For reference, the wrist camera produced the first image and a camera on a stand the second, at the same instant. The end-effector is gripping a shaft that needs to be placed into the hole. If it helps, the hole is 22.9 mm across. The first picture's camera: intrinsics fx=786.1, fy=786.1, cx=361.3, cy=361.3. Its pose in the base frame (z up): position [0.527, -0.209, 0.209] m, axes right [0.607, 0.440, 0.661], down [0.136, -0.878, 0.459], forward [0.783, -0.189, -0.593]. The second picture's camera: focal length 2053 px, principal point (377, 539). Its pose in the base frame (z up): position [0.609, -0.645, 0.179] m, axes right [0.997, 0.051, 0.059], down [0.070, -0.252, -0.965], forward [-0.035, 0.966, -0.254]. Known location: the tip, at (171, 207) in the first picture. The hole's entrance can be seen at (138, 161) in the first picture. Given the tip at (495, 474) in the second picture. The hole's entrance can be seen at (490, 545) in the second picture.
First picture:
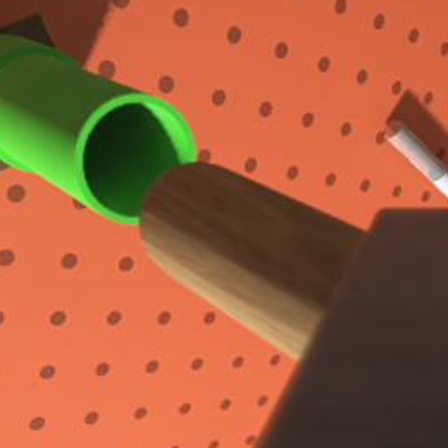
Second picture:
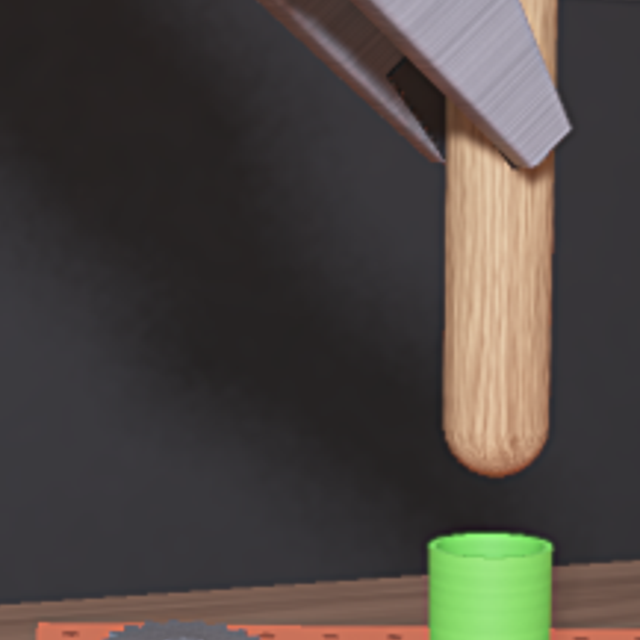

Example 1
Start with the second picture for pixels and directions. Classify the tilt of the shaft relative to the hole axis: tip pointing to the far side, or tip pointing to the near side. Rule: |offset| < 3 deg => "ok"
ok
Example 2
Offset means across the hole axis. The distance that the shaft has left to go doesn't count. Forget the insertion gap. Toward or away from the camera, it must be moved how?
Away from the camera
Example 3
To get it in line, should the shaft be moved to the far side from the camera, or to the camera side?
To the far side from the camera, 5 mm.
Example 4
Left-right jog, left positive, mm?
1 mm
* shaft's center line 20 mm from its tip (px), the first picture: (229, 239)
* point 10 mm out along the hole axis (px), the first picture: (162, 173)
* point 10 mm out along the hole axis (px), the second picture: (491, 499)
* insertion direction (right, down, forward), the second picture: [0.00, 0.98, 0.20]
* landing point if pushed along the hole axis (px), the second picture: (494, 550)
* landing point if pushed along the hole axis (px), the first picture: (132, 185)
